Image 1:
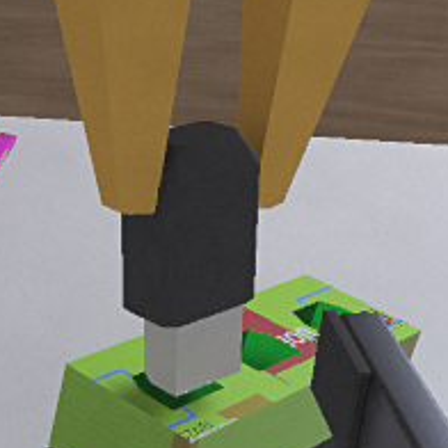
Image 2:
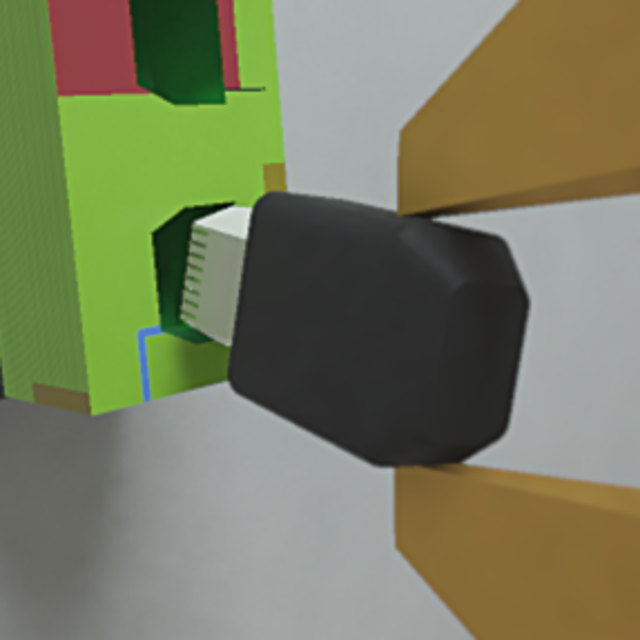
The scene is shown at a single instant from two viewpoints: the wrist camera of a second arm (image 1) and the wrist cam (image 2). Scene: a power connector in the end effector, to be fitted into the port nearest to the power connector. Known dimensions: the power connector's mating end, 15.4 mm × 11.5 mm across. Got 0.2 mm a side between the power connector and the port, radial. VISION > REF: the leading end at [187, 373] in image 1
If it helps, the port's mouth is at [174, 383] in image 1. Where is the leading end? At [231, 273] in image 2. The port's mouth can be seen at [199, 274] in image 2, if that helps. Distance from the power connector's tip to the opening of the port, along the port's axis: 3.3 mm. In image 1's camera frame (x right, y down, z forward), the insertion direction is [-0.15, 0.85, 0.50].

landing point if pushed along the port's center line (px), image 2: [214, 272]
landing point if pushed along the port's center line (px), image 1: [182, 389]
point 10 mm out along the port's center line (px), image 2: [255, 278]

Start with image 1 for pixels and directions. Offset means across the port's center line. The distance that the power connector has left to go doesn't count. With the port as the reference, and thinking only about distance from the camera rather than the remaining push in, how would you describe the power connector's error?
Closer to the camera than the target

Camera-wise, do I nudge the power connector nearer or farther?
farther
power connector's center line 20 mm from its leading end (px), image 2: [325, 308]
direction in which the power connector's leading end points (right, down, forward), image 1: [0.06, 0.89, 0.45]
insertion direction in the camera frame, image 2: [-0.74, -0.06, 0.67]
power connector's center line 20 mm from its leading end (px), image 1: [188, 272]

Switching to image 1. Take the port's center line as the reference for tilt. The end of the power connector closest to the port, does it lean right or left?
It leans right.

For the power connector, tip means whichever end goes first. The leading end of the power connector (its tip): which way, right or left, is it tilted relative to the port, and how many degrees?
Right, 13°
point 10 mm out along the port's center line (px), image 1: [186, 336]

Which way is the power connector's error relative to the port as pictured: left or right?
Right

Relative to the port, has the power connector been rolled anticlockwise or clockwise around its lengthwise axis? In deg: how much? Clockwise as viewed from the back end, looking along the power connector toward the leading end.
11 degrees clockwise

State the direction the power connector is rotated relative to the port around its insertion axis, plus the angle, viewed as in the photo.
clockwise, 11°

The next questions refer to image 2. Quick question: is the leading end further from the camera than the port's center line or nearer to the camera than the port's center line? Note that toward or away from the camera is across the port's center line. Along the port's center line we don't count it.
further

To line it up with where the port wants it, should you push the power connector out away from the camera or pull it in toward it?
Pull in
